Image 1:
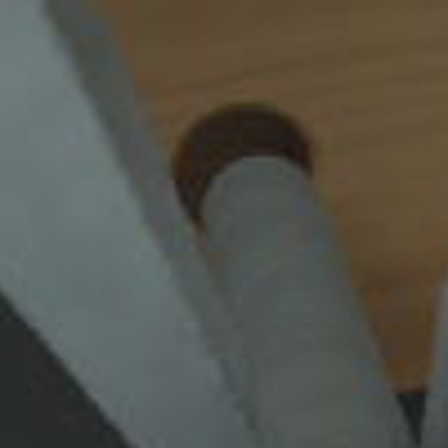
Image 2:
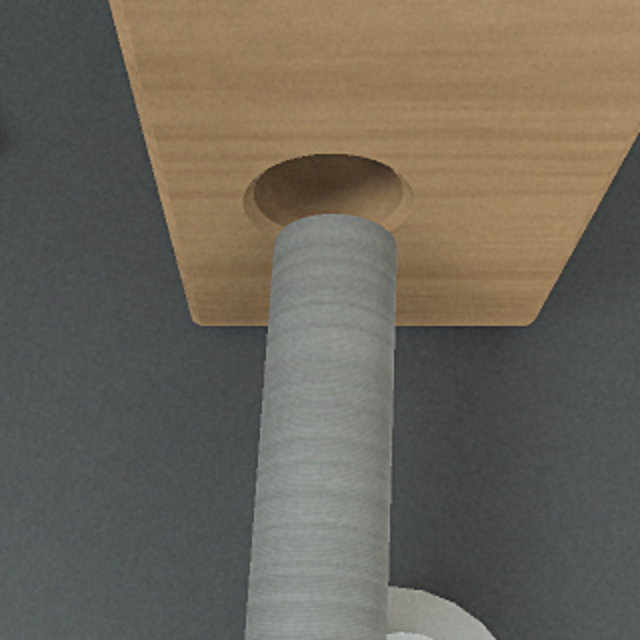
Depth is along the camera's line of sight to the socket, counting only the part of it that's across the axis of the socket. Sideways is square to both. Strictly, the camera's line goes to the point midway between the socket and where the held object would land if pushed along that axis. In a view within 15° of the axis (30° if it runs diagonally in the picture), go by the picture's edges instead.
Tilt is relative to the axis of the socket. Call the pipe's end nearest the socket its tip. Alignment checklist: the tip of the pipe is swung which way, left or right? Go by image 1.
right

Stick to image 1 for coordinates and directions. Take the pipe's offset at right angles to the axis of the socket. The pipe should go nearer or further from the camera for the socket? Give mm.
Nearer, 2.9 mm.

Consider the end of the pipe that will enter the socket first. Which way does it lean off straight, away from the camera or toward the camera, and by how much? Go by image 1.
Away from the camera, 3°
